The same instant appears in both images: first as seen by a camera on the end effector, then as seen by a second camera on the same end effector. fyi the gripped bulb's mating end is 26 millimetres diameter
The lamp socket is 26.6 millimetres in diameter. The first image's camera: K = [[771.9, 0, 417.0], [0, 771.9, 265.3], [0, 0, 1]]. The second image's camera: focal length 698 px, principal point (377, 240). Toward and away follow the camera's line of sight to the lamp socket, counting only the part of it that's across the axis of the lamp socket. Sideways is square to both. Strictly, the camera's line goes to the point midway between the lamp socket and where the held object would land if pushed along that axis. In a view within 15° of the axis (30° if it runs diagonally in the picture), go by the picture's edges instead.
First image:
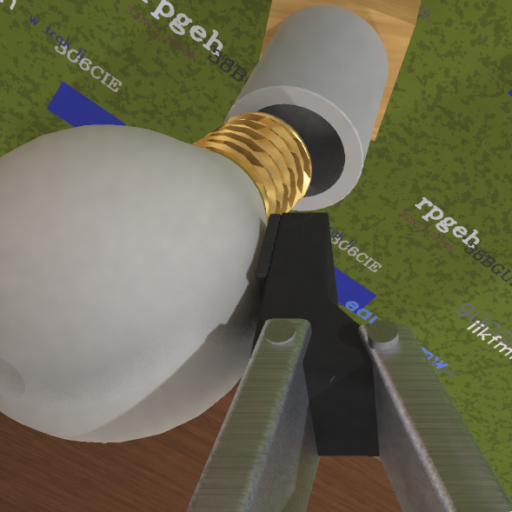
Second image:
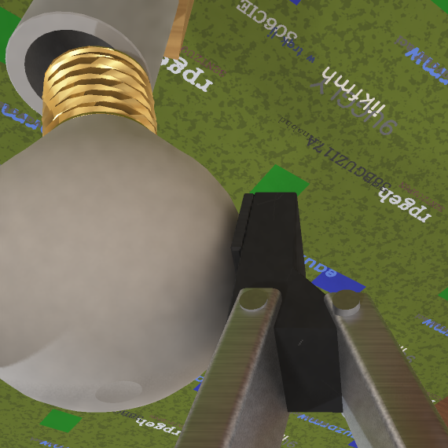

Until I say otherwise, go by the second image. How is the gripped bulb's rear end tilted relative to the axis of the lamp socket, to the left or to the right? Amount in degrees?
15° right

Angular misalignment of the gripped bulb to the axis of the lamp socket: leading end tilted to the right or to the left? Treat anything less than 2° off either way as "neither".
left
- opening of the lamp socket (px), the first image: (292, 152)
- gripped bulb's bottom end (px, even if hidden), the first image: (266, 159)
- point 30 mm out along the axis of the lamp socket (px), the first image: (262, 223)
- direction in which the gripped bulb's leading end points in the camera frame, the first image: [0.30, -0.49, 0.82]
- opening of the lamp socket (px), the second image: (80, 77)
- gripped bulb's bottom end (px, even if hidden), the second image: (98, 85)
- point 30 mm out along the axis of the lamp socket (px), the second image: (48, 148)
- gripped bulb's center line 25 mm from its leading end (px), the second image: (103, 154)
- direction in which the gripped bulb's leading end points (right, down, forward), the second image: [-0.27, -0.77, 0.58]
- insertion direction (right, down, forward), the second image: [-0.07, -0.70, 0.71]
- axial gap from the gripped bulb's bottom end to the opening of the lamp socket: 4.1 mm
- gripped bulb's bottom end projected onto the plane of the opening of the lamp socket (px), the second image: (101, 77)
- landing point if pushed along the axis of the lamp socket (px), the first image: (270, 151)
